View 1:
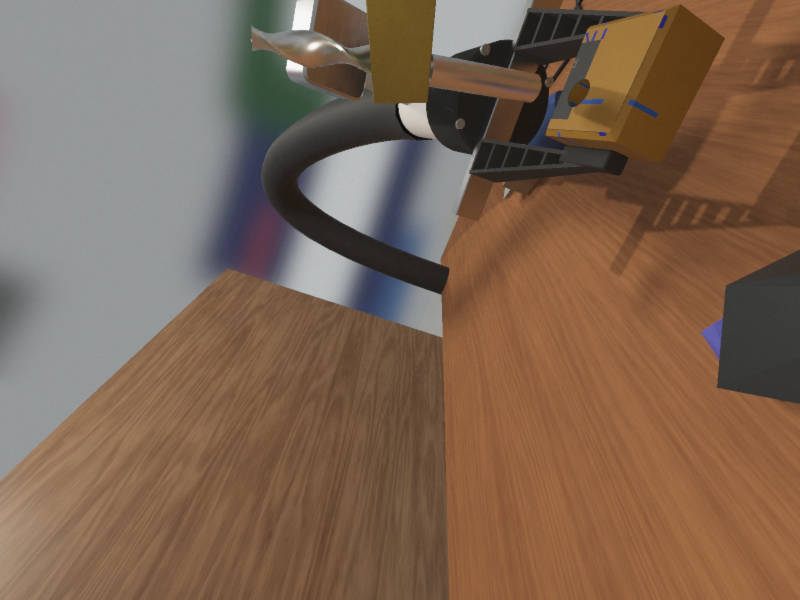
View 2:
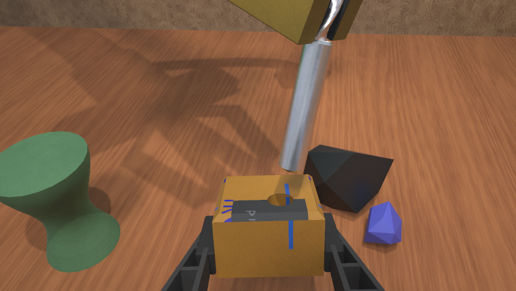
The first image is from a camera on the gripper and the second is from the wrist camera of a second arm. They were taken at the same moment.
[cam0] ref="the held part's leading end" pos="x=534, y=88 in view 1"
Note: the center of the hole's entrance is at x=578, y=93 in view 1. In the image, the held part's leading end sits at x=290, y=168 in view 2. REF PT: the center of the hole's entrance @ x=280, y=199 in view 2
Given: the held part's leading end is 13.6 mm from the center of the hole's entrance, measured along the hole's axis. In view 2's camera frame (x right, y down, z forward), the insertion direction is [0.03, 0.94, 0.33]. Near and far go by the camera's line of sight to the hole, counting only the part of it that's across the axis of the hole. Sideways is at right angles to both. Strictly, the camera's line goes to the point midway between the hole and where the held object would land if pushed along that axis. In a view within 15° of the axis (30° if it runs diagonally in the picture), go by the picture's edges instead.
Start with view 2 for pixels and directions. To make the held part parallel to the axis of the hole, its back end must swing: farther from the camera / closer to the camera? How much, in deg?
closer, 1°
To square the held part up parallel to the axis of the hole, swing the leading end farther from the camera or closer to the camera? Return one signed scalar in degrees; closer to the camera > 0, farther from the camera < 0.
-1
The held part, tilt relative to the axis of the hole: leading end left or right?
left
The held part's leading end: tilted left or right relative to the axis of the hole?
left
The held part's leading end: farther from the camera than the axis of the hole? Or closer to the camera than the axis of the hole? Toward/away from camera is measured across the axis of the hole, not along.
closer
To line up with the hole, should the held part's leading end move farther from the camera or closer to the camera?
farther
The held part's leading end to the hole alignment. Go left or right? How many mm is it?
left, 4 mm
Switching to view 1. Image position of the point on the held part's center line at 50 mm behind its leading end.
x=392, y=63
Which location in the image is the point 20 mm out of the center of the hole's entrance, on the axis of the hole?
x=533, y=69
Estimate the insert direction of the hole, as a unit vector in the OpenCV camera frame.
[0.90, 0.15, 0.41]
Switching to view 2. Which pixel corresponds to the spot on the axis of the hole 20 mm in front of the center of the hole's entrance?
x=279, y=144
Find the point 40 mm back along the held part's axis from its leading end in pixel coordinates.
x=319, y=38
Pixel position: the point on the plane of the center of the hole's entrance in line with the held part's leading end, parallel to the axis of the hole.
x=290, y=206
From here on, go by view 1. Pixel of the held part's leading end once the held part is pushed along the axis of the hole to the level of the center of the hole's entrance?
x=564, y=103
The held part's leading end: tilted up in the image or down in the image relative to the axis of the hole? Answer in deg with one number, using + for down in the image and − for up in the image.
-11
